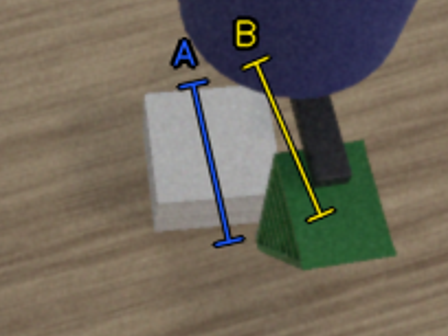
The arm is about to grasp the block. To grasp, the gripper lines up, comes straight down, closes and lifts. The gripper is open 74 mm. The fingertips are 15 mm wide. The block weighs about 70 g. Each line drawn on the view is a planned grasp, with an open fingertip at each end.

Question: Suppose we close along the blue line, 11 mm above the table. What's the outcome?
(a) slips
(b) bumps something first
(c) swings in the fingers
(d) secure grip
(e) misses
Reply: d
